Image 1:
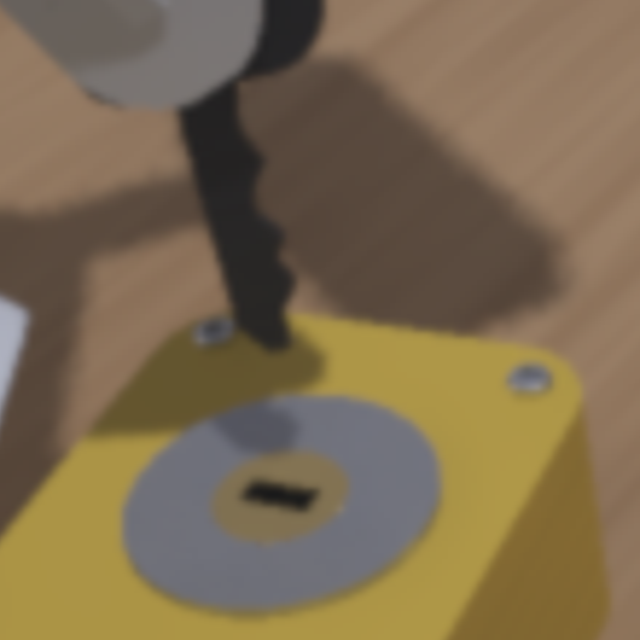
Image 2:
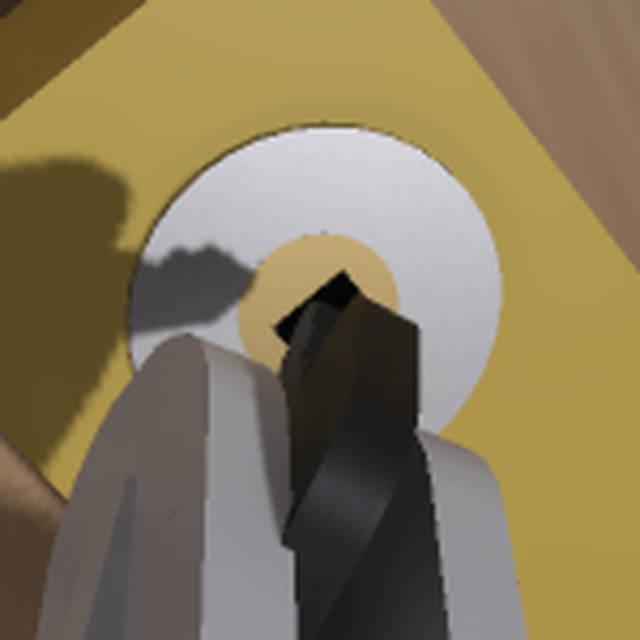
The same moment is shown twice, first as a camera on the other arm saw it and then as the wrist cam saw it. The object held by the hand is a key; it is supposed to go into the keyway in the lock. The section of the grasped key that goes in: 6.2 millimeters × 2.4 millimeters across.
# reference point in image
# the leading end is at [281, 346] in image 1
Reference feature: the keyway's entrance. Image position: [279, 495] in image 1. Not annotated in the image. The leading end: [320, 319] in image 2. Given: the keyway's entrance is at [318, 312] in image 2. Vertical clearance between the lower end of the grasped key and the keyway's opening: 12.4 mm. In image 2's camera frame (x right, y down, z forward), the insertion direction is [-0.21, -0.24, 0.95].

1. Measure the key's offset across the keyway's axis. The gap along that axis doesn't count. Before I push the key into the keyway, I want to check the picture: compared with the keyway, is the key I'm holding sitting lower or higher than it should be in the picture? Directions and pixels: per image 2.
higher
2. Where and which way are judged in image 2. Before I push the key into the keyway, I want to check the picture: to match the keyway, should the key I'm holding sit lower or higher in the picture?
lower
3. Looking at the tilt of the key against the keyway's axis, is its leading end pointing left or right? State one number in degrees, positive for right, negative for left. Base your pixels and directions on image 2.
17
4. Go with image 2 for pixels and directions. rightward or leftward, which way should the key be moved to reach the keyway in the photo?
rightward
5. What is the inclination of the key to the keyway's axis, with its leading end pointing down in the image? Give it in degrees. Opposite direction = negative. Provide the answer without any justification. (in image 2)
3
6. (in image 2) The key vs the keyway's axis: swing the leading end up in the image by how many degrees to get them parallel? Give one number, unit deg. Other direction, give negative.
3
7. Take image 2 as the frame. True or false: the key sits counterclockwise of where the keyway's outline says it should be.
True.
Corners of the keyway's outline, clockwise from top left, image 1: [253, 478], [321, 491], [306, 513], [237, 500]
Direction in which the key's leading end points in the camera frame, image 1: [0.21, 0.93, 0.30]
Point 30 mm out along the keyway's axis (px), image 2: [441, 488]
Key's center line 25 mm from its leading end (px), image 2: [296, 464]
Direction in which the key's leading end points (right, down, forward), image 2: [0.08, -0.20, 0.98]
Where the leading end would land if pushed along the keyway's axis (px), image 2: [279, 260]
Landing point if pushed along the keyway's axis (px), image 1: [308, 458]
